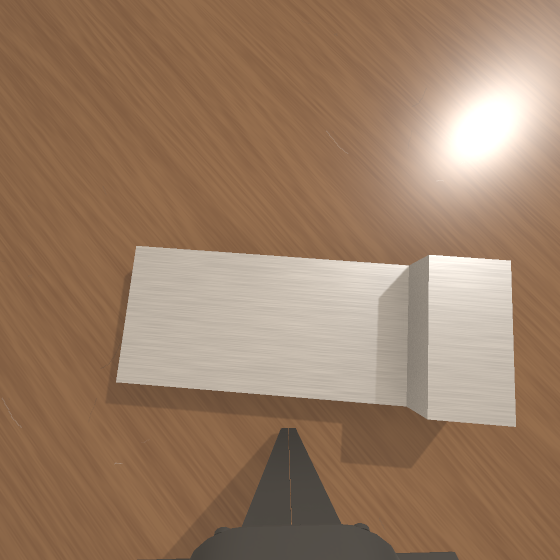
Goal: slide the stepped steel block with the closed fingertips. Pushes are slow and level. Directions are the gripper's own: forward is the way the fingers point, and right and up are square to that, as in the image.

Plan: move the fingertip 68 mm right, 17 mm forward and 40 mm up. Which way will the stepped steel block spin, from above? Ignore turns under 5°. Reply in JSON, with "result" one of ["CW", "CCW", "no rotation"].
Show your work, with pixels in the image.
The push goes from (288, 432) to (434, 325).
In the image, it goes mostly right.
The center of mass is at (328, 327).
The push's line passes below the center of mass.
Pushing right, below the center of mass, turns it counterclockwise.
Answer: {"result": "CCW"}

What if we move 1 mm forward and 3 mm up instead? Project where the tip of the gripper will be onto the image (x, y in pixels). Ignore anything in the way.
(288, 425)

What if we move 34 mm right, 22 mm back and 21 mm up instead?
(383, 422)
